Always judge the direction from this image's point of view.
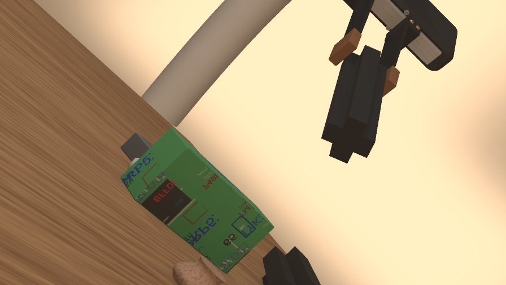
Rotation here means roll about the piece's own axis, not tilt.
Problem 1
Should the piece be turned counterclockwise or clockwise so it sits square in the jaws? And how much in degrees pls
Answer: 22 degrees clockwise
